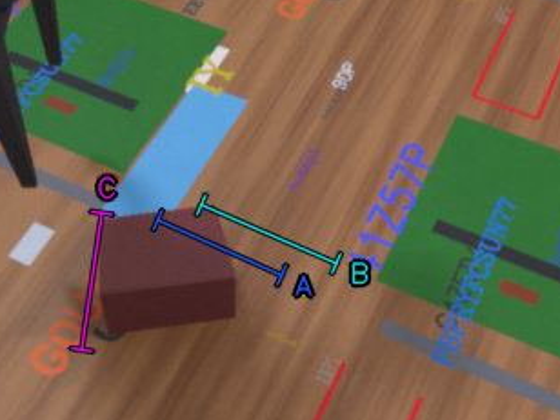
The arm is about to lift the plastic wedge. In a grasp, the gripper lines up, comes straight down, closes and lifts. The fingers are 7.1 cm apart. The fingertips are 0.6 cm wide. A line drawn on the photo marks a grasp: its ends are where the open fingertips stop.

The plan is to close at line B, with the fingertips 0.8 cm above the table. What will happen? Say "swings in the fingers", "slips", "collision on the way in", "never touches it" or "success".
slips
